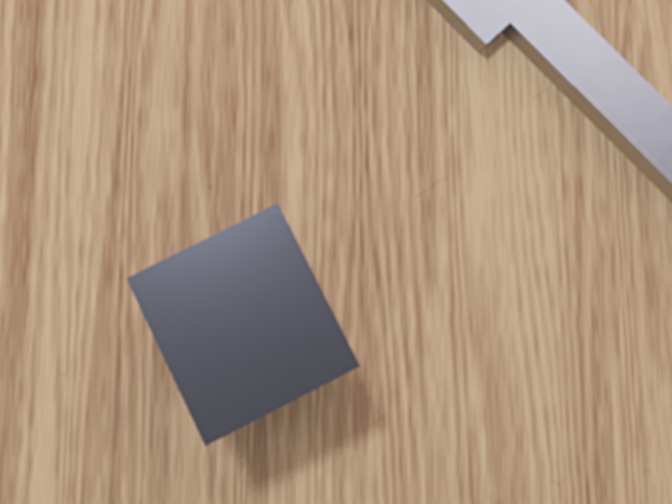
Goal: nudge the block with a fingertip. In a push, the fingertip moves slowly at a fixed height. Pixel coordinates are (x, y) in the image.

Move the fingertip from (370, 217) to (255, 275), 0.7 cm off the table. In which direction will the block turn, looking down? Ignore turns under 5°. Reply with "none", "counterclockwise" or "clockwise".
counterclockwise

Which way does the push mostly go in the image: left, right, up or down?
left
